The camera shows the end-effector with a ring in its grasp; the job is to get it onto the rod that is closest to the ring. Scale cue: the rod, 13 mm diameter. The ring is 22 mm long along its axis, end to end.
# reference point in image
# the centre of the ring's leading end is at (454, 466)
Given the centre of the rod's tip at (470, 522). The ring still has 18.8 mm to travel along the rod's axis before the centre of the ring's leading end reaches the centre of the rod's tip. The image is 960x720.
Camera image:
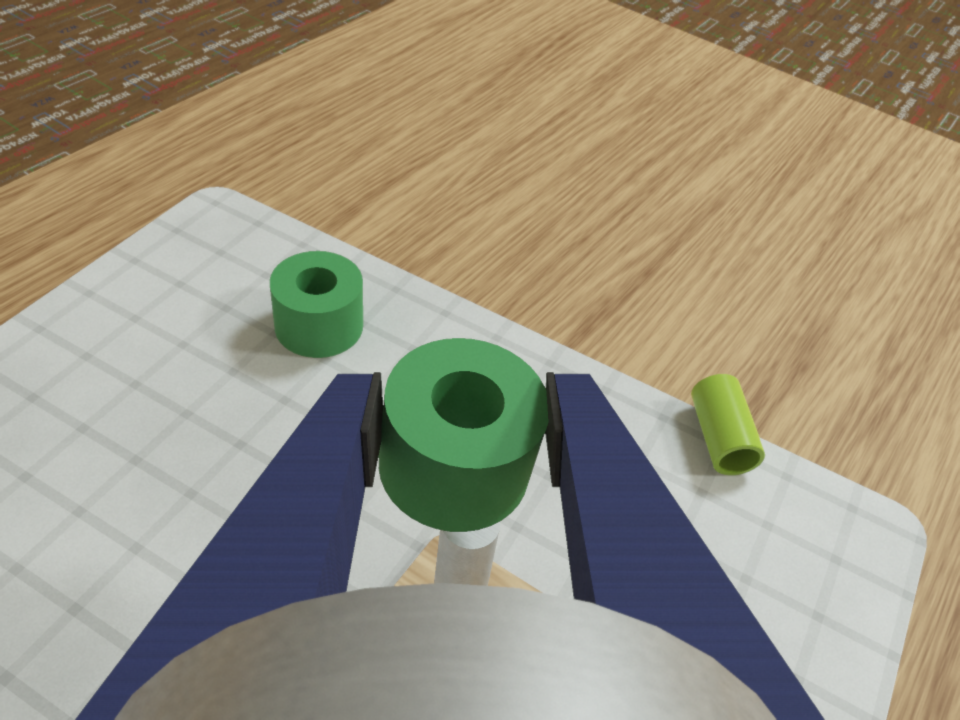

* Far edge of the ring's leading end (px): (463, 408)
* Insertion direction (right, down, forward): [-0.09, 0.67, 0.73]
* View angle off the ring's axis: 35°
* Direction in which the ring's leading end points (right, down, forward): [-0.14, 0.66, 0.74]
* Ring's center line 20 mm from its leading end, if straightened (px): (462, 403)
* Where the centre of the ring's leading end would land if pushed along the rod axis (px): (448, 516)
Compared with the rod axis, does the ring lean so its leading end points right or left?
Left
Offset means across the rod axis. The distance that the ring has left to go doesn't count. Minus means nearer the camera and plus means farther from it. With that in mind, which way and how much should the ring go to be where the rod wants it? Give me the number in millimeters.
-0.8 mm
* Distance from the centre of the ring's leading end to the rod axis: 5.2 mm
